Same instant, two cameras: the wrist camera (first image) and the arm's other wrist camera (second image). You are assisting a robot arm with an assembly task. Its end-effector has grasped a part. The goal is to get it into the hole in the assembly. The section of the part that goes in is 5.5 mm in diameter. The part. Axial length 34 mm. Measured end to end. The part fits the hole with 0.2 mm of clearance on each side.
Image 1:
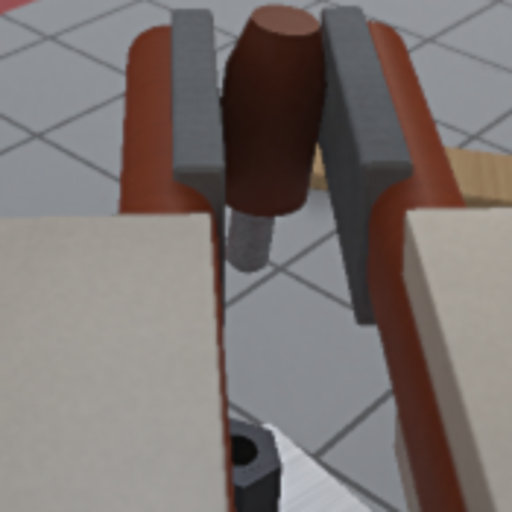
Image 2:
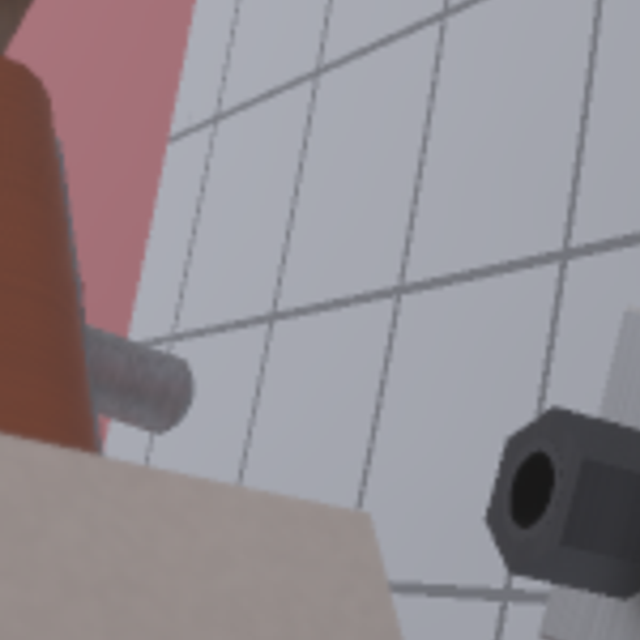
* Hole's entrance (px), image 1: (235, 450)
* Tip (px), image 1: (245, 263)
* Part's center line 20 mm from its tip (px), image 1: (268, 123)
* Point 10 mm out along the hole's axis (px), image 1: (238, 389)
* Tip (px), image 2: (180, 400)
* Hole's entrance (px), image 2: (532, 490)
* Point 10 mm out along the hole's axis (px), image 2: (419, 461)
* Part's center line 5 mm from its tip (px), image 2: (116, 377)
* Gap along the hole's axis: 29.4 mm
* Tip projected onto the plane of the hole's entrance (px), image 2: (532, 490)
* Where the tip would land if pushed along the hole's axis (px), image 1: (236, 451)

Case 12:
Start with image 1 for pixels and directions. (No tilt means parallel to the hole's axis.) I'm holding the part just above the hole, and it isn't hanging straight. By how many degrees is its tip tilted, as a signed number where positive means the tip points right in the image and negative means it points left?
-5°
